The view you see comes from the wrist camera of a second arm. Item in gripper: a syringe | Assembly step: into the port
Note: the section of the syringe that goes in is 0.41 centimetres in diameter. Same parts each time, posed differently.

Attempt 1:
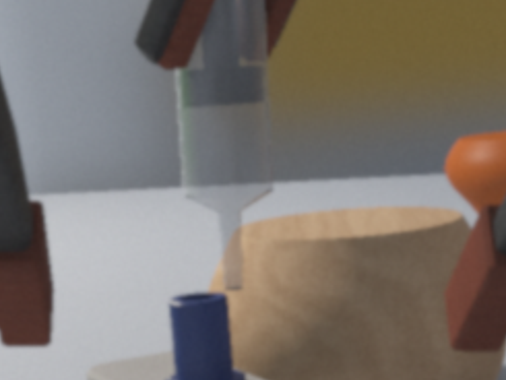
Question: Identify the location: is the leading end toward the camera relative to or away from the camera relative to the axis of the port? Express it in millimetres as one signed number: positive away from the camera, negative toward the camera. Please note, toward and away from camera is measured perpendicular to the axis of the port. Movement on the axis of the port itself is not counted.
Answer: 4.0
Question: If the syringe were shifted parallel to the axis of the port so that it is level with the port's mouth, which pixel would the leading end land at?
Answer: x=233, y=289
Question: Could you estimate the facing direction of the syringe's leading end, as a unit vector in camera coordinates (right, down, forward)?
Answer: [0.07, 0.97, 0.21]

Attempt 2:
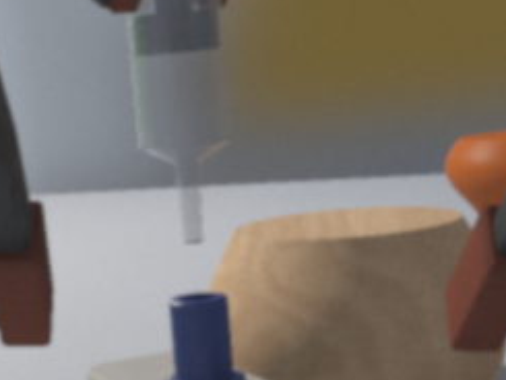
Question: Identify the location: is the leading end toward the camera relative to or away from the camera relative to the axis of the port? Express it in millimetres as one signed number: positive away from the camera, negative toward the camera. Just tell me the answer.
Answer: 0.0
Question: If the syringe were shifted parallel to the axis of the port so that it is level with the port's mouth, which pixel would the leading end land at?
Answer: x=198, y=297
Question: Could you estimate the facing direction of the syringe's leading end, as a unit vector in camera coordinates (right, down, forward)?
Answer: [0.09, 0.97, 0.23]

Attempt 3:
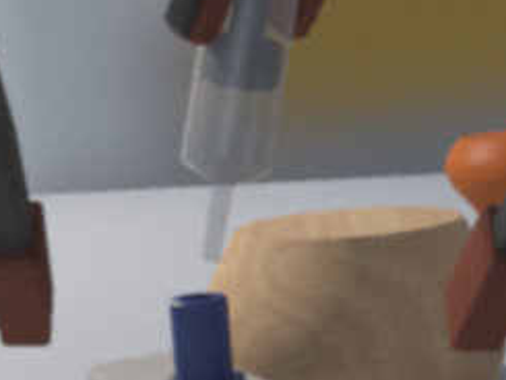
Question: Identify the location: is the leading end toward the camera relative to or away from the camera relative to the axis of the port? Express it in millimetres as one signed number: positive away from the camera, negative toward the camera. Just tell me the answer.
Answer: 0.4
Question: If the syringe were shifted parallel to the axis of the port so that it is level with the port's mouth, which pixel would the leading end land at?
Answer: x=212, y=295
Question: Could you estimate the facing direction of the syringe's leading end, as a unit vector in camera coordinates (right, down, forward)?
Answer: [-0.16, 0.99, 0.00]

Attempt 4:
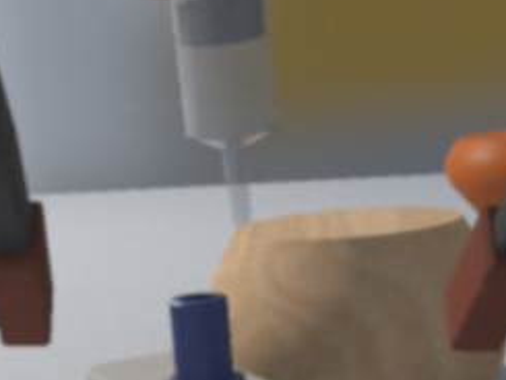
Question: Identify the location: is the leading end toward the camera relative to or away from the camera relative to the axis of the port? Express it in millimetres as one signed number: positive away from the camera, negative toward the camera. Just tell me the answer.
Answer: 5.3
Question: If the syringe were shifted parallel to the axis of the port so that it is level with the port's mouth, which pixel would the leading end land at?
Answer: x=246, y=287
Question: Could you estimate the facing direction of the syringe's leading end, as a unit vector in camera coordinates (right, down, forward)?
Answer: [0.13, 0.91, 0.39]
